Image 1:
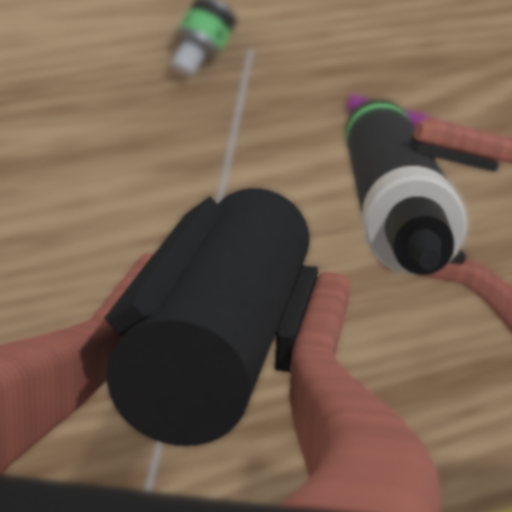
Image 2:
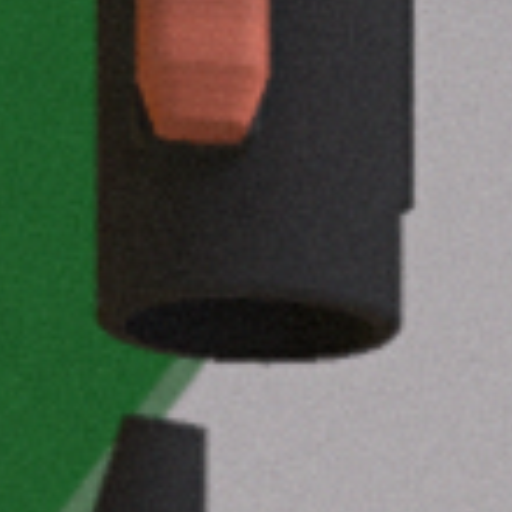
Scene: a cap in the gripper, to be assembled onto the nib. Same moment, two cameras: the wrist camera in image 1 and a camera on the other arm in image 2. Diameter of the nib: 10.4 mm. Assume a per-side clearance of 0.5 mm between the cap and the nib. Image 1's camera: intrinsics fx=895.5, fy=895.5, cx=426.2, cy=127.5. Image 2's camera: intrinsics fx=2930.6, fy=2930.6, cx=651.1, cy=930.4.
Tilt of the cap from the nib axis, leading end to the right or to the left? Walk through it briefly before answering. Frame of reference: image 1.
Leading end at (258, 235)
30 mm back along its center line: (192, 357)
If it were straight, that would be at (242, 326)
The difference has a component of 55.1 px to the left
At about 10.2 px/mm, that's 55.1 / 10.2 = 5.4 mm
Its tail end leans asin(5.4 / 30) = 10° that way, so its leading end points to the right
Answer: right

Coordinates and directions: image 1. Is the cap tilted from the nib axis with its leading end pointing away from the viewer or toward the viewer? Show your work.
Leading end at (258, 235)
30 mm back along its center line: (192, 357)
If it were straight, that would be at (242, 326)
The difference has a component of 25.7 px away from the viewer
At about 9.37 px/mm, that's 25.7 / 9.37 = 2.7 mm
Its tail end leans asin(2.7 / 30) = 5° that way, so its leading end points toward the viewer
Answer: toward

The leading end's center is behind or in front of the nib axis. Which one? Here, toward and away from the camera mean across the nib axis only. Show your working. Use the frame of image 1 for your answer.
Image 1: leading end at (258, 235), nib at (429, 259)
Image 2: leading end at (249, 330), nib at (164, 421)
Let g be the gap along the axis, d the offset away from image 1's camera, and s the offset to the right in image 1
s ≈ -22.9 mm
In image 1 it looks -11.5 mm out along the axis: 0.35 g + 0.91 d + 0.23 s = -11.5
In image 2 it looks 4.7 mm out along the axis: 1.0 g + 0.01 d + 0.06 s = 4.7
Solving: g = 6.2 mm, d = -9.2 mm
Answer: in front

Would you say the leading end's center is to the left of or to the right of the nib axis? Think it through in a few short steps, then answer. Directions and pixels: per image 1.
Leading end at (258, 235), nib at (429, 259)
Gap along the axis ≈ 6.2 mm
Pushed straight on, it lands at (260, 222)
Its miss has a component of 162.4 px to the left
Scale that way ≈ 7.1 px/mm
Offset = 162.4 / 7.1 = 22.9 mm
Answer: left
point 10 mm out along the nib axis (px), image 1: (439, 284)
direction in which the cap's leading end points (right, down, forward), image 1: [0.04, -0.29, 0.95]
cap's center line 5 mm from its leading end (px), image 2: (249, 221)
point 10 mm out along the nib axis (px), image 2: (202, 152)
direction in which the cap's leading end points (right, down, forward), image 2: [0.00, 1.00, -0.04]
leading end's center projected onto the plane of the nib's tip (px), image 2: (229, 464)

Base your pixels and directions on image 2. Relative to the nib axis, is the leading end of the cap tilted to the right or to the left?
right

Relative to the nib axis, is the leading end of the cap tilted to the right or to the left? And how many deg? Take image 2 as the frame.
right, 8°

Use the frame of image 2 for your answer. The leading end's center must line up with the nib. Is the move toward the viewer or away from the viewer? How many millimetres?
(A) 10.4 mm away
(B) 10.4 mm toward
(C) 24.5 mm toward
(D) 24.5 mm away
C

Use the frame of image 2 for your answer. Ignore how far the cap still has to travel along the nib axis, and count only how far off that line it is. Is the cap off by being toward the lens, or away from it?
Away from the lens, 24.5 mm.
